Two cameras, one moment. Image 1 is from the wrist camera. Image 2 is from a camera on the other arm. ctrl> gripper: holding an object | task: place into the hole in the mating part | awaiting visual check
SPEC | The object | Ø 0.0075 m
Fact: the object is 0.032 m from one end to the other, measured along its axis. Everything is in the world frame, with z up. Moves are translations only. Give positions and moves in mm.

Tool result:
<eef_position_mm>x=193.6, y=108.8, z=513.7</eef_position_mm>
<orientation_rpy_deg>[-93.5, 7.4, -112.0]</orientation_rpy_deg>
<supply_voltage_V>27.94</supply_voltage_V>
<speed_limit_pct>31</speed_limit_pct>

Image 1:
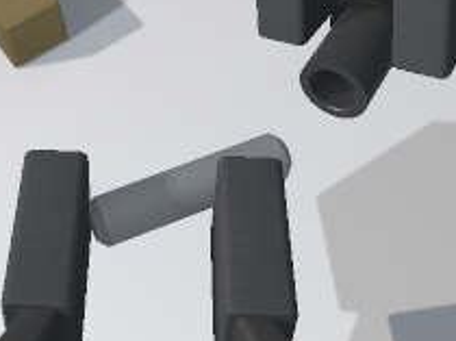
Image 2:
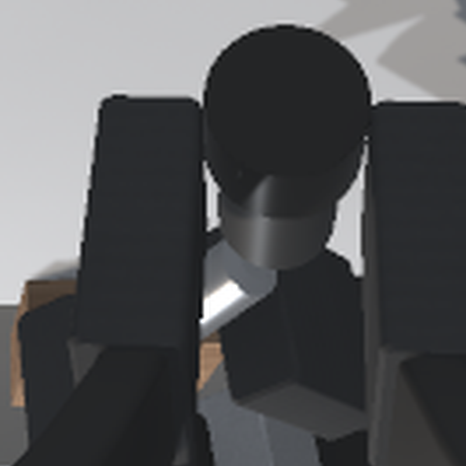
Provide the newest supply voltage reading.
27.94 V
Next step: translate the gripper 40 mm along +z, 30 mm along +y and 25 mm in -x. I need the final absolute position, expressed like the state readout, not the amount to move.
x=168.6, y=138.8, z=553.7
